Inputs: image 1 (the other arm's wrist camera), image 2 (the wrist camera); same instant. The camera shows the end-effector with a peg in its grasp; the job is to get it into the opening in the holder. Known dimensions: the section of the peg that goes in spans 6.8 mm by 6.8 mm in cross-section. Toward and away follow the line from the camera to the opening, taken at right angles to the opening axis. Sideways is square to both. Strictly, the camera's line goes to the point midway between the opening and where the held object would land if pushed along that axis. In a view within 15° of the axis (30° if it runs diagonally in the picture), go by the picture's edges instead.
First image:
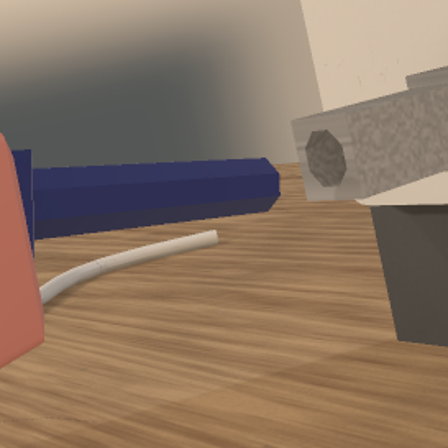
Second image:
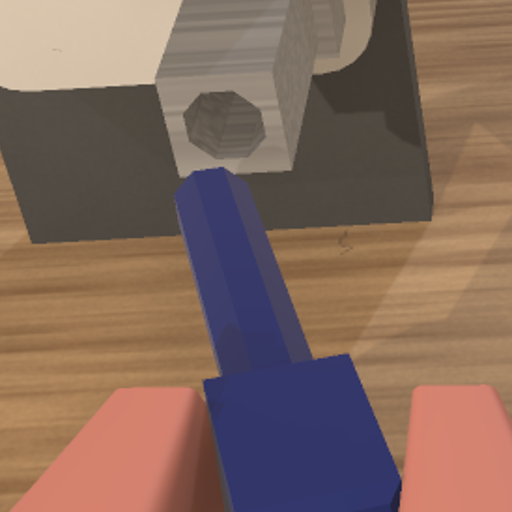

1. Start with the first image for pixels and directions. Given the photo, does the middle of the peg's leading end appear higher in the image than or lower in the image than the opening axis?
lower
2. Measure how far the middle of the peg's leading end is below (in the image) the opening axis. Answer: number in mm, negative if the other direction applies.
1
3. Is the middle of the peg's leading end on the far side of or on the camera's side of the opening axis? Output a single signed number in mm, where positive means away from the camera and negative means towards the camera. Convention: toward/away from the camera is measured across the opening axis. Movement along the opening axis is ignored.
0
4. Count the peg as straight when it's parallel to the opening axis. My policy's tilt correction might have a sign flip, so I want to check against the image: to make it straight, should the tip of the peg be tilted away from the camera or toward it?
The tip should be tilted toward the camera.
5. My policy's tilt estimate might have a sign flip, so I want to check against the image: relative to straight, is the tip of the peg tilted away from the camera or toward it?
The tip is tilted away from the camera.
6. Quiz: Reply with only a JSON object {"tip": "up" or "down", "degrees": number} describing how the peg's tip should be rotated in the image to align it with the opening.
{"tip": "up", "degrees": 7}
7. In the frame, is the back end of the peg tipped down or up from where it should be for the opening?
up
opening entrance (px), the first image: (325, 158)
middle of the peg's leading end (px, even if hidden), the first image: (260, 184)
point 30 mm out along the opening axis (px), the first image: (138, 214)
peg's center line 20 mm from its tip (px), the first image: (156, 193)
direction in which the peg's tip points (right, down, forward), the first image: [0.57, 0.04, 0.82]
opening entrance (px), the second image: (224, 125)
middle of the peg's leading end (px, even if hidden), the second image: (212, 200)
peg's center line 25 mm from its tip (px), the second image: (249, 317)
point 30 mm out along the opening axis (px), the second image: (171, 314)
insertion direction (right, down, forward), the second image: [-0.02, -0.63, 0.78]
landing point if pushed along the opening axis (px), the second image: (231, 131)
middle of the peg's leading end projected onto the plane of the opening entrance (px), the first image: (329, 163)
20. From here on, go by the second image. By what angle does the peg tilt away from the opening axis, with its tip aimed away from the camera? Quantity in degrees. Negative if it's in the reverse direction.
16
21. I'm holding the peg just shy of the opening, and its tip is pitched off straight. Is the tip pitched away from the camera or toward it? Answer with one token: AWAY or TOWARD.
AWAY
